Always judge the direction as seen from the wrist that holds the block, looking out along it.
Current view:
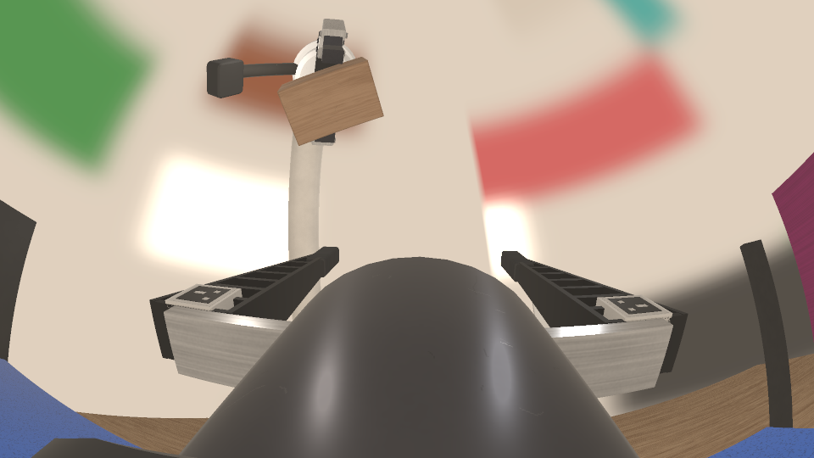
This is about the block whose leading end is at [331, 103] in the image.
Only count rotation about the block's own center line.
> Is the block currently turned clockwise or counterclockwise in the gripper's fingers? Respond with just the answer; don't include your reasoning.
Clockwise
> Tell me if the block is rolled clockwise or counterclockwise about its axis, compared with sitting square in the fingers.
Clockwise
